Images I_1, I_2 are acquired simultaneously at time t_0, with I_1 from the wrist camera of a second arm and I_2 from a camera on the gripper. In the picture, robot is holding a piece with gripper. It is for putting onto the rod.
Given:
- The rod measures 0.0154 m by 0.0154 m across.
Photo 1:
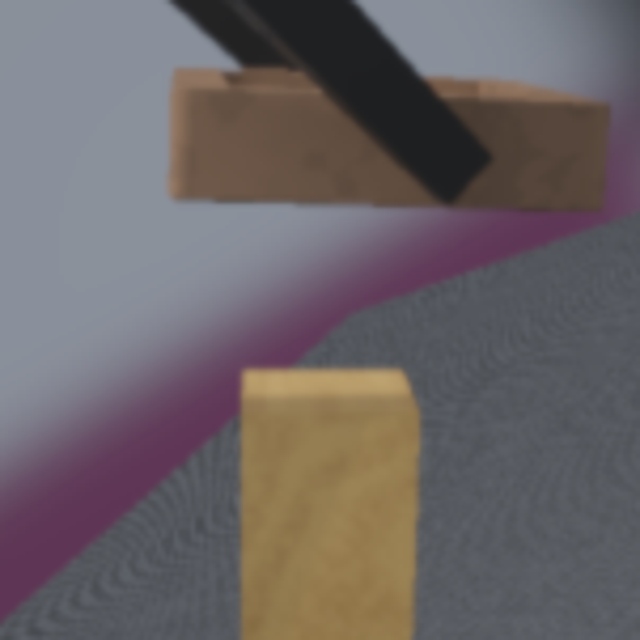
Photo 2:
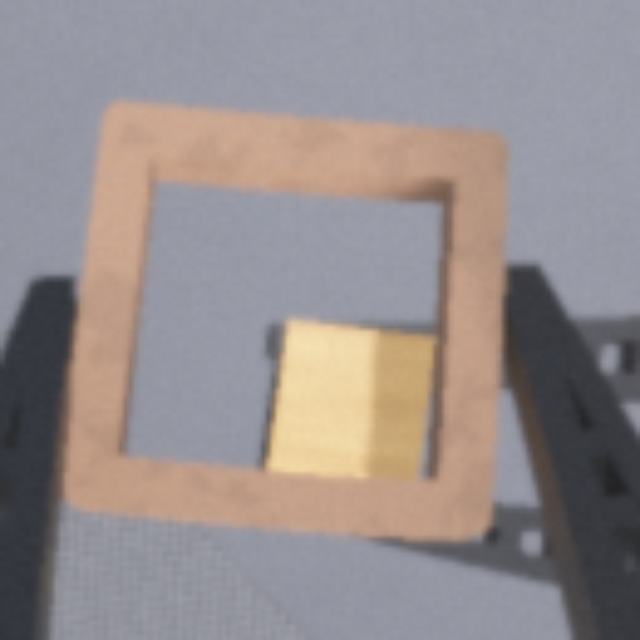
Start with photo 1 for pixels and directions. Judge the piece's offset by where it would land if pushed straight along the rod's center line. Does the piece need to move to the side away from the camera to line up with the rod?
No
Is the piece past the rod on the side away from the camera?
Yes
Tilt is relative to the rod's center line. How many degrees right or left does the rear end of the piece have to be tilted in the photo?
2.0° left.
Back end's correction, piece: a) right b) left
b
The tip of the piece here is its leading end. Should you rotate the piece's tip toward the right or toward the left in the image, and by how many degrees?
Toward the right, 2.0°
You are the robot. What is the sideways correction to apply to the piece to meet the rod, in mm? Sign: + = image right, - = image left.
-3.3 mm
